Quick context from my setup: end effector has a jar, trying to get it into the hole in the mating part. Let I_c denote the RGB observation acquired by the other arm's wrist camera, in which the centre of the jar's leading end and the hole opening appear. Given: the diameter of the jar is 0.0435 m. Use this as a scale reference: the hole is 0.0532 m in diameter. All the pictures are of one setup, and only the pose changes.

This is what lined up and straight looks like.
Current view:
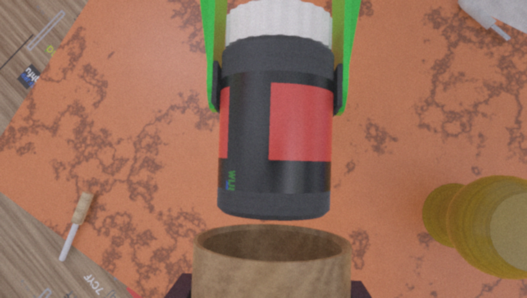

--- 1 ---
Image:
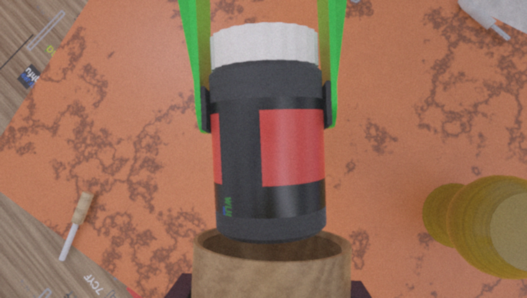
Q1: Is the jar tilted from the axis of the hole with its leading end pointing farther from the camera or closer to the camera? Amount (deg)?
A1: farther, 4°
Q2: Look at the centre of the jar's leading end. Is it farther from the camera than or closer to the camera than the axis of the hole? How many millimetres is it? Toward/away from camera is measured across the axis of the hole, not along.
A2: farther, 3 mm
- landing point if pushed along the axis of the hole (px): (271, 236)

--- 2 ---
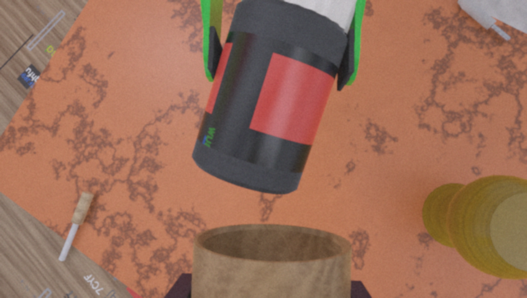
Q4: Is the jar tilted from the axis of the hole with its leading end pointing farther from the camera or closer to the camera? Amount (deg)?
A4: farther, 9°
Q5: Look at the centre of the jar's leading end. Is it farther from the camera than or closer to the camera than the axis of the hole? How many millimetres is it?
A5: farther, 3 mm
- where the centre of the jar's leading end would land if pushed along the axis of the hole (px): (241, 236)

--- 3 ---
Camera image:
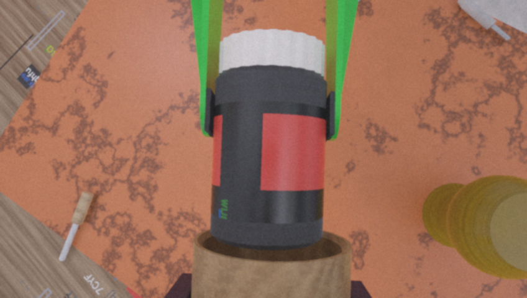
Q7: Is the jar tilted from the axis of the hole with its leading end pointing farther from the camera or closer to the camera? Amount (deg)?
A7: 0°
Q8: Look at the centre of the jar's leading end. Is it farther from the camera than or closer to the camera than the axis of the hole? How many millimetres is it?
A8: farther, 1 mm
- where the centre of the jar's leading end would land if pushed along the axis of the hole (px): (266, 238)

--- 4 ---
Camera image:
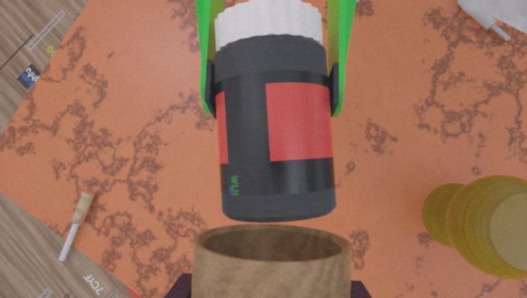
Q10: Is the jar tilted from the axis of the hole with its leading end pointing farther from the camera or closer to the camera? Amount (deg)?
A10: 0°
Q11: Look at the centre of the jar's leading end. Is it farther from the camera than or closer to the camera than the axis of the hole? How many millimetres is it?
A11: closer, 1 mm
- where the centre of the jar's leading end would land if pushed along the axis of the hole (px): (278, 240)

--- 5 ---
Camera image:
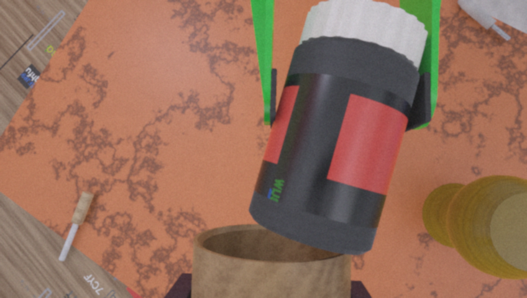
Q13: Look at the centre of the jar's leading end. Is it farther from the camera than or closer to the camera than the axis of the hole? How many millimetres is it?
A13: closer, 13 mm
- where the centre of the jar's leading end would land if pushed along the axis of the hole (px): (306, 249)

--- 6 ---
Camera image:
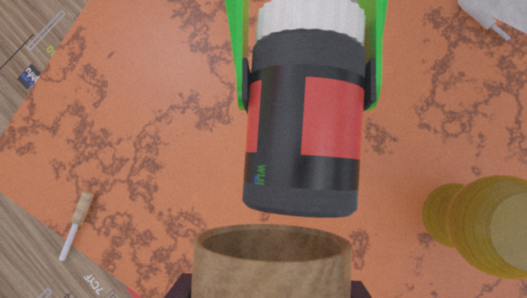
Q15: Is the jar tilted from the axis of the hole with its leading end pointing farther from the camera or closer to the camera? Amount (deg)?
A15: closer, 1°
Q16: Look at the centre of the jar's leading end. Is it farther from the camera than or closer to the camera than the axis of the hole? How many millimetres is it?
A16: closer, 2 mm
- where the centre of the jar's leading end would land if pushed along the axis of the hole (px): (297, 241)
